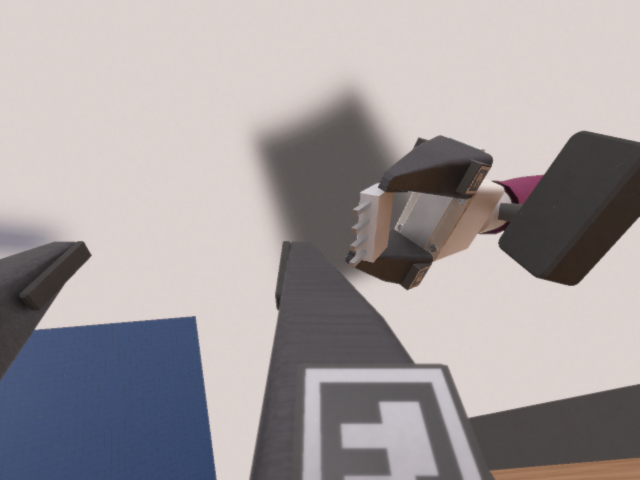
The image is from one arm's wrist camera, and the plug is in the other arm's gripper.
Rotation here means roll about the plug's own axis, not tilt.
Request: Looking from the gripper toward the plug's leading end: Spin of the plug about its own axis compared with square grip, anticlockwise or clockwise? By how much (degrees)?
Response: Clockwise, 17.4°

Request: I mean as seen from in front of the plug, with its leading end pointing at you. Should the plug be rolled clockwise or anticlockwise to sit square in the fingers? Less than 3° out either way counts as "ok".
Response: Clockwise
